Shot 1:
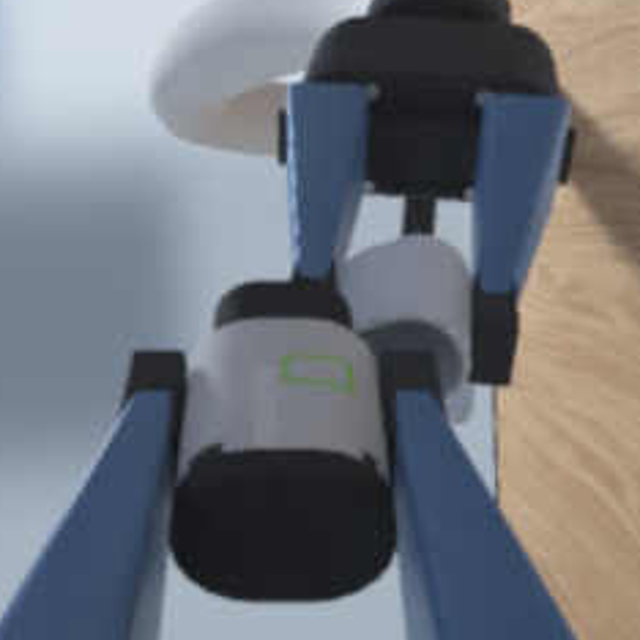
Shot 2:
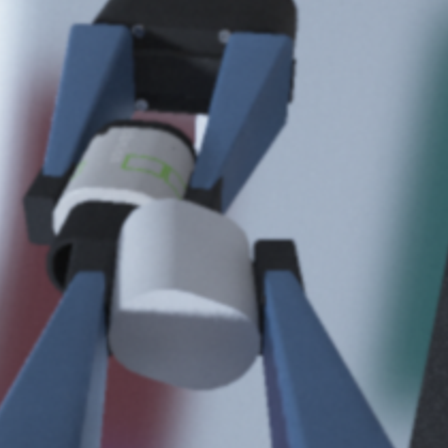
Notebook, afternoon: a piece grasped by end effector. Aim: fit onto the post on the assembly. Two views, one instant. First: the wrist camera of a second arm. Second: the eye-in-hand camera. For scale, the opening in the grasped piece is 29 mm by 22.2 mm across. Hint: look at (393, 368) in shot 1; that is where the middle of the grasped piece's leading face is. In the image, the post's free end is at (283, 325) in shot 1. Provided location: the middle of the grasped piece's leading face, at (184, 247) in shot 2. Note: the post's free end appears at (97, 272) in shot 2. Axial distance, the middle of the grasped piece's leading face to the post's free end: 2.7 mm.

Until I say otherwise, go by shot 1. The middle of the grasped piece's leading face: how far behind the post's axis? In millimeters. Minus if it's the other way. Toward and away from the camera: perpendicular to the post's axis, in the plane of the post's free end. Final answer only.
15.2
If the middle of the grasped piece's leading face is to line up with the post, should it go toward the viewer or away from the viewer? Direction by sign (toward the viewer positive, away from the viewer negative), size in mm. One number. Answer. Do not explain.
15.2
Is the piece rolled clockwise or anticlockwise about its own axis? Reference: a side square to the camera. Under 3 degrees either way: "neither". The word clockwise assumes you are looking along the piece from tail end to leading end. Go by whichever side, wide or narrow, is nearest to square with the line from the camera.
clockwise
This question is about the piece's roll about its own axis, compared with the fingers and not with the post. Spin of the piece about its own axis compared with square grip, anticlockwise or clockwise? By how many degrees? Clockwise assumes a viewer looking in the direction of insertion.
clockwise, 25 degrees
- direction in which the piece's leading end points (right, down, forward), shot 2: [-0.01, -0.60, 0.80]
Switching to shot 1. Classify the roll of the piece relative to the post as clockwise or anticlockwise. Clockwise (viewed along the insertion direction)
clockwise
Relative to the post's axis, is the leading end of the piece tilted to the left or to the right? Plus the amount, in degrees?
left, 9 degrees
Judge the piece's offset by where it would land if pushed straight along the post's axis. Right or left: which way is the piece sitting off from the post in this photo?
right
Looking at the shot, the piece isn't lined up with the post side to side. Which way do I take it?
Left
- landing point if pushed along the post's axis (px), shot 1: (394, 375)
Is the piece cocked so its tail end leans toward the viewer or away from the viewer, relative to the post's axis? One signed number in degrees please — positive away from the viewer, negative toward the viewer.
1
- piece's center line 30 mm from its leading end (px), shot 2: (184, 329)
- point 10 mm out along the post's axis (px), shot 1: (283, 298)
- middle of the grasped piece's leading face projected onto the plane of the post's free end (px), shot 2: (186, 240)
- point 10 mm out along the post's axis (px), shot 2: (87, 297)
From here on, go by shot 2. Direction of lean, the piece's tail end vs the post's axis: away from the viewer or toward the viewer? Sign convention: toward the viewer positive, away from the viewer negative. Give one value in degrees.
3
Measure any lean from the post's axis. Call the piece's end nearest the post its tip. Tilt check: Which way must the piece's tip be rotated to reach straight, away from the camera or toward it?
The tip must be rotated 3° toward the camera.
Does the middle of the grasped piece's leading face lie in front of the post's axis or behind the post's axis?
in front
